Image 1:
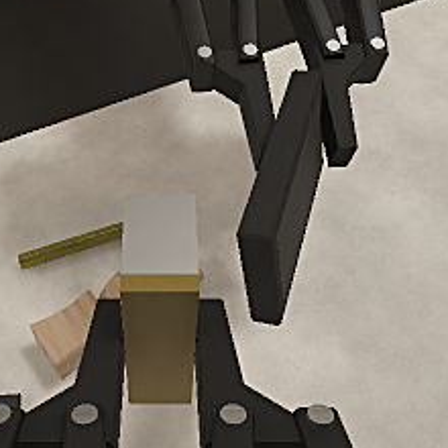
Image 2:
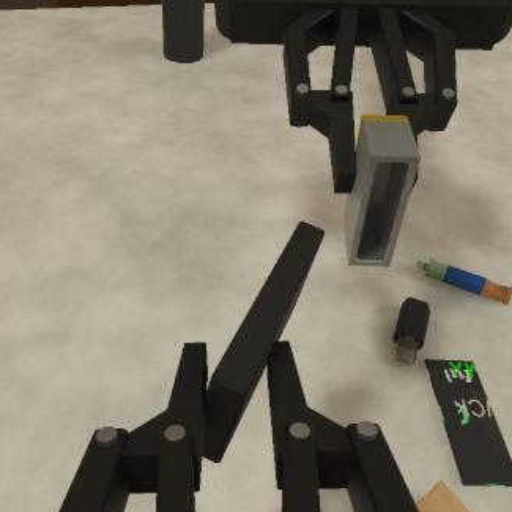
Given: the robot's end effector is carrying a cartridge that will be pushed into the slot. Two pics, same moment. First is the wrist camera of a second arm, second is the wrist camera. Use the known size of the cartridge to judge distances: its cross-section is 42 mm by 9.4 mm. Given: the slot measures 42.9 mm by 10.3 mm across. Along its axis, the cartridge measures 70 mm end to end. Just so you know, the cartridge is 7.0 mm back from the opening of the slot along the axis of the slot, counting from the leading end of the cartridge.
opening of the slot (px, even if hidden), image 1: (160, 261)
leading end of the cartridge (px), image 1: (259, 284)
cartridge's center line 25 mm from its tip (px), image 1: (279, 217)
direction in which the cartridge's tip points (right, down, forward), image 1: [-0.33, 0.73, -0.60]
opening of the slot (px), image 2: (380, 216)
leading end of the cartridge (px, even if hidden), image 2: (297, 266)
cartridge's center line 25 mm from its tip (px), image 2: (273, 313)
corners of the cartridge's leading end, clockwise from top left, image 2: (302, 221), (323, 230), (292, 306), (274, 298)
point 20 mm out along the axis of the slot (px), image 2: (388, 257)
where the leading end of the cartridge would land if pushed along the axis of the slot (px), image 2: (297, 253)
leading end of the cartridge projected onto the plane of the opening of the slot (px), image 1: (262, 305)
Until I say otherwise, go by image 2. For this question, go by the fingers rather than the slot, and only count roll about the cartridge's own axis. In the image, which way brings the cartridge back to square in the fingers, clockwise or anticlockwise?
anticlockwise
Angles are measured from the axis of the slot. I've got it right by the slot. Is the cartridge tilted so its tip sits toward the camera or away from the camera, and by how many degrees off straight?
Tip away from the camera, 7.6°
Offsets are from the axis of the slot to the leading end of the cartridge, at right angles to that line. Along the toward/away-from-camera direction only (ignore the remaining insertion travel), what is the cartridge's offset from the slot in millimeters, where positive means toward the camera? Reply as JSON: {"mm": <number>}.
{"mm": -13.4}
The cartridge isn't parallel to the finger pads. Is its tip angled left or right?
right
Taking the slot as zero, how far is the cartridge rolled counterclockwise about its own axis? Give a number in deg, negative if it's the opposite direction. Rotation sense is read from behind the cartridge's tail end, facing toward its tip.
-11.0
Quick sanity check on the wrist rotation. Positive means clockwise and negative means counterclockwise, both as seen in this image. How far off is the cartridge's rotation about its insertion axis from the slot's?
11.0°
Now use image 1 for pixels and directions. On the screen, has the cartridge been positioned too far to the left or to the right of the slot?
It has been positioned too far to the right.
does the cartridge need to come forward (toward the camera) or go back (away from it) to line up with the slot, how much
forward, 21.7 mm
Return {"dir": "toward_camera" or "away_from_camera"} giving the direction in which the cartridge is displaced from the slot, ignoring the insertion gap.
{"dir": "away_from_camera"}
